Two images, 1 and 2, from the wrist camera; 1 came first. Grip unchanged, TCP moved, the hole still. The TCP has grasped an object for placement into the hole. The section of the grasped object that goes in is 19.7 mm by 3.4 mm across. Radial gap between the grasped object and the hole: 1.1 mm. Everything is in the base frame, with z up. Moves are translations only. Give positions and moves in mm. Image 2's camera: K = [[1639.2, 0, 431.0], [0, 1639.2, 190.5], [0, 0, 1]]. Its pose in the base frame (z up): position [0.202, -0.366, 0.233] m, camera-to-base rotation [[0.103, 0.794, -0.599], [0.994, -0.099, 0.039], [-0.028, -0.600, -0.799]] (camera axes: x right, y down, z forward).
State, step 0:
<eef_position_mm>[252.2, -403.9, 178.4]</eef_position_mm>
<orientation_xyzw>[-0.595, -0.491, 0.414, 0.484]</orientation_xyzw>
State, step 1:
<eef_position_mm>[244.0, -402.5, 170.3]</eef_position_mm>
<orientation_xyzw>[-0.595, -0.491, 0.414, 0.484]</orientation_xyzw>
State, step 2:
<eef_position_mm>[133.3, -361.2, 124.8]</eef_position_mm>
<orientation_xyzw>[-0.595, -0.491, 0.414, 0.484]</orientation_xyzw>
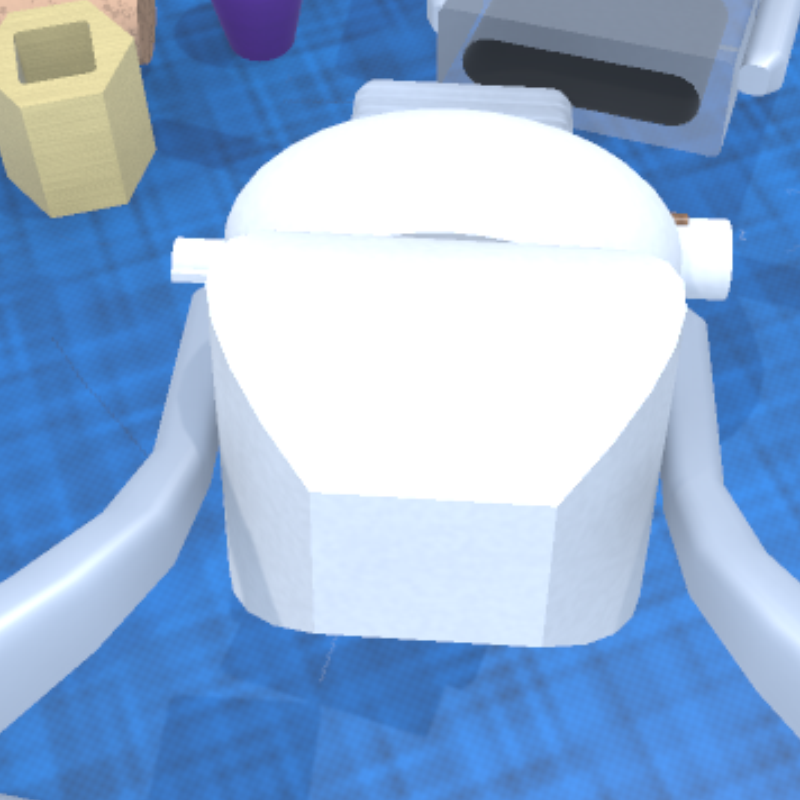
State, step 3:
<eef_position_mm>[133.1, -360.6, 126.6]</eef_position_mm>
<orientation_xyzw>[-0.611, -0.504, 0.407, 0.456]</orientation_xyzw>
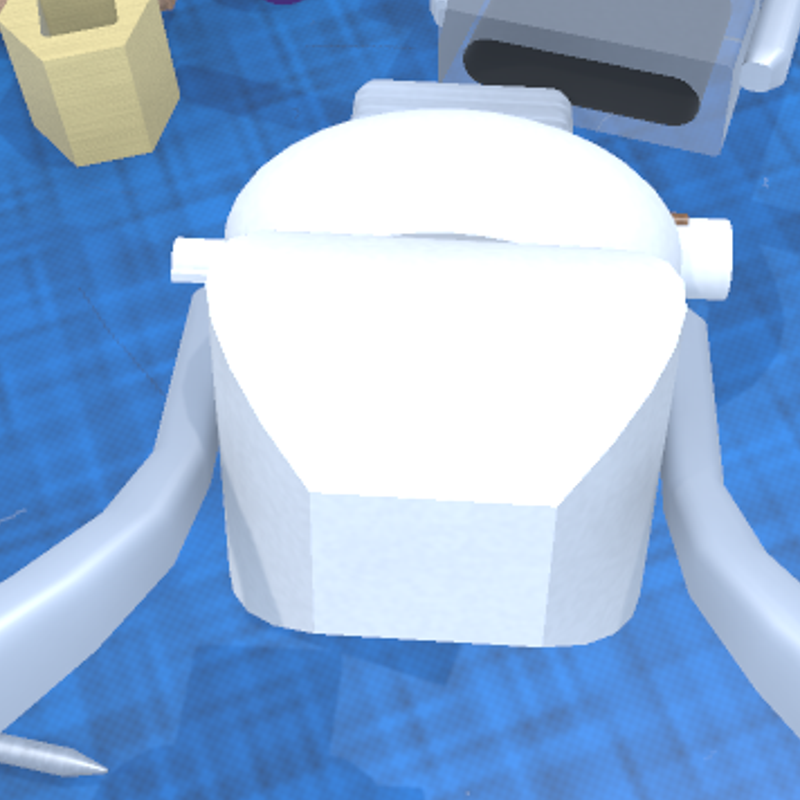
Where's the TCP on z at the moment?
126.6 mm
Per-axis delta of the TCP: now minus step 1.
[-110.9, 41.9, -43.7]
